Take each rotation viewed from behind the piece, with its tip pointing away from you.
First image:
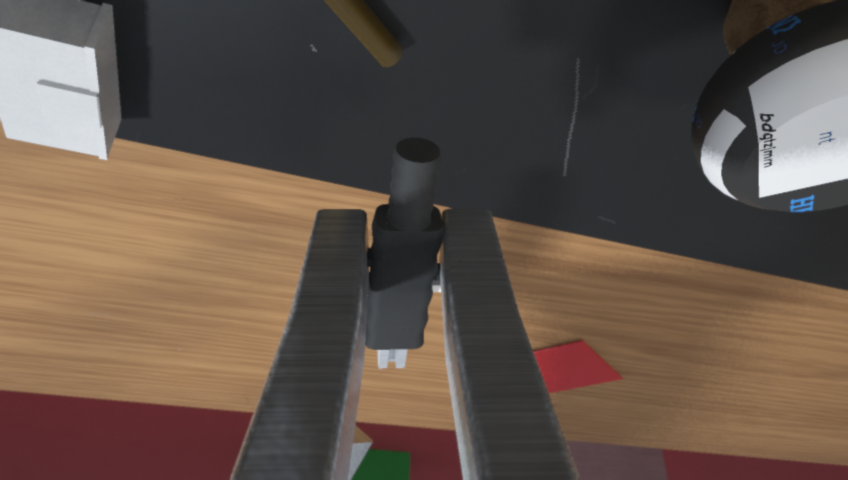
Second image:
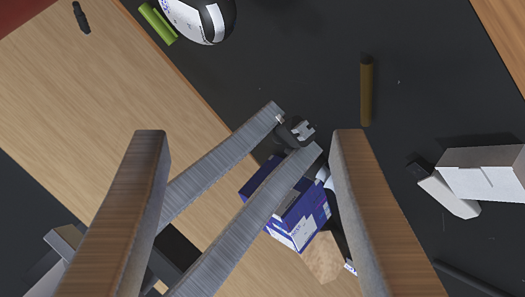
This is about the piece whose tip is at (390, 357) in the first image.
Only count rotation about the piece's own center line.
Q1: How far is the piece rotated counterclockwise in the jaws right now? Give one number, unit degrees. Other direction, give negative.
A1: 5
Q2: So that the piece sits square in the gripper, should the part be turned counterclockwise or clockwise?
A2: clockwise
